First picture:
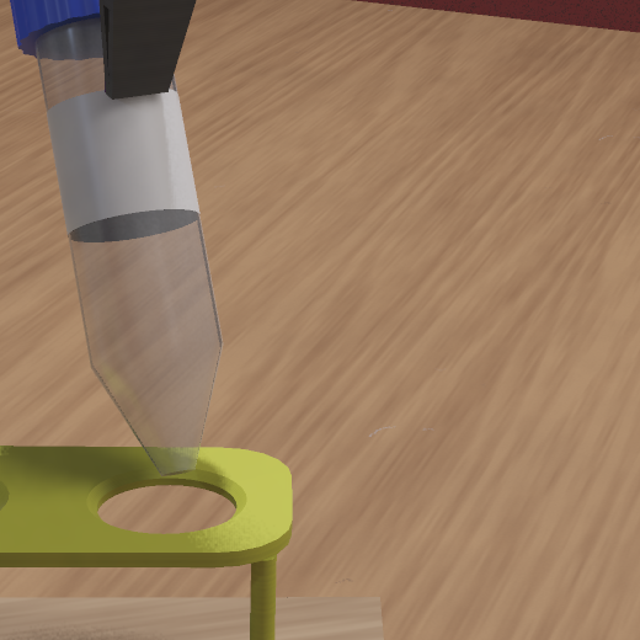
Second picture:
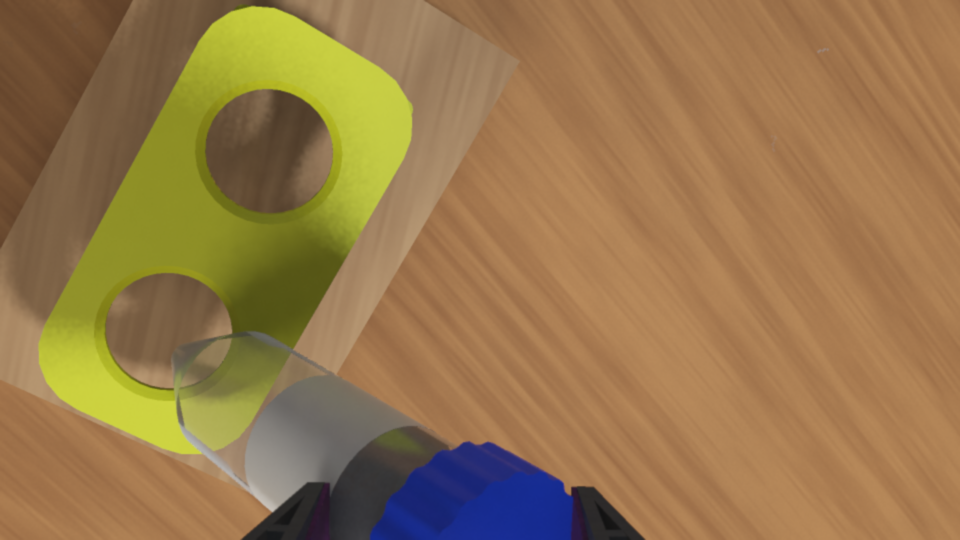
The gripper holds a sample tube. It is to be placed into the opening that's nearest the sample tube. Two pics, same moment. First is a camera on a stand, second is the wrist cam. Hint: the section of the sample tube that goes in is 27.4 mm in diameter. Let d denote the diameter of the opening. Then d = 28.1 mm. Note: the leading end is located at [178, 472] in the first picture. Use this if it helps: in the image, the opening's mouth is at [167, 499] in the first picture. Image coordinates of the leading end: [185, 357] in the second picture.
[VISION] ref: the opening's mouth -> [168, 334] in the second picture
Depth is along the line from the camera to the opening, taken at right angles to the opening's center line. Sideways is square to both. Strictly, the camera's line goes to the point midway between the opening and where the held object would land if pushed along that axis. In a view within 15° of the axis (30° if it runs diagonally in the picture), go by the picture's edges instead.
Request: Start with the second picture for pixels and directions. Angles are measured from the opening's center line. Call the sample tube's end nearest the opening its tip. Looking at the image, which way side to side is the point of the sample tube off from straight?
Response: Left

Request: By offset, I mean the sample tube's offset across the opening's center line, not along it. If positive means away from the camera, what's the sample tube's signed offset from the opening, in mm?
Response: +2.8 mm

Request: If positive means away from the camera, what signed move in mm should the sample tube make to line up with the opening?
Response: -2.8 mm
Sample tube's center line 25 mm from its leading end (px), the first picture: [157, 354]
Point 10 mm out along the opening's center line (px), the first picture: [167, 454]
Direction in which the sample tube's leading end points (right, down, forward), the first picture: [0.20, 0.97, -0.13]
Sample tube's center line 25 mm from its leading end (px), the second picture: [239, 394]
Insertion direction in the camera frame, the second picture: [-0.17, -0.23, 0.96]
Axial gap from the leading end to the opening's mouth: 3.4 mm
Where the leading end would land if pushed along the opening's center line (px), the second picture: [186, 352]
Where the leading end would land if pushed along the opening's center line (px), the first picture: [178, 487]

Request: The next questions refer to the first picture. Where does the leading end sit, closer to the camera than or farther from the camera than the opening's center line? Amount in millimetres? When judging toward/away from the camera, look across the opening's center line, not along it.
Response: 5.6 mm farther

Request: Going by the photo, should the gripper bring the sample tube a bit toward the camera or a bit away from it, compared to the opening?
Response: A bit toward the camera, 5.6 mm.

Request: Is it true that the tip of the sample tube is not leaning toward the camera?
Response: No

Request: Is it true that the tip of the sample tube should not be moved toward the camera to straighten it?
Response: Yes
